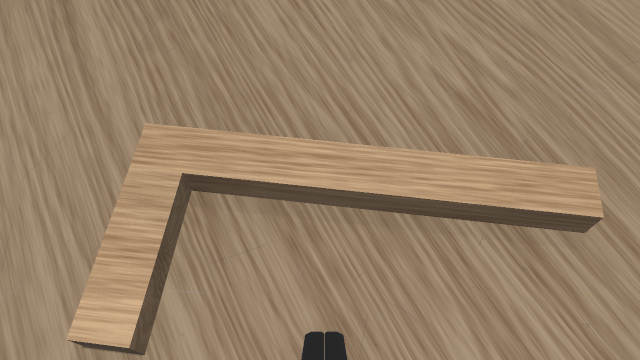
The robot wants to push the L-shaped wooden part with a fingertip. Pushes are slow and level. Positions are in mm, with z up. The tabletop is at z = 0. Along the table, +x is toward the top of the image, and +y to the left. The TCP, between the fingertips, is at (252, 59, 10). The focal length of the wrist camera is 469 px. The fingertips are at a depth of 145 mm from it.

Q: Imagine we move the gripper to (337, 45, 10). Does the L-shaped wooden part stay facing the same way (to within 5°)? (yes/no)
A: no

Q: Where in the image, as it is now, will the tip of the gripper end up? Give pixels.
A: (359, 116)

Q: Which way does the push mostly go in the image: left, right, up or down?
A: up

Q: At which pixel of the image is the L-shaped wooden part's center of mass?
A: (303, 196)

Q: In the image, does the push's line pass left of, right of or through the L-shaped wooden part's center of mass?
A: Right of it

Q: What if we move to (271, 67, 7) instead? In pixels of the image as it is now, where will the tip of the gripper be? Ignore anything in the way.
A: (300, 280)

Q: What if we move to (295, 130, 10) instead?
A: (125, 213)
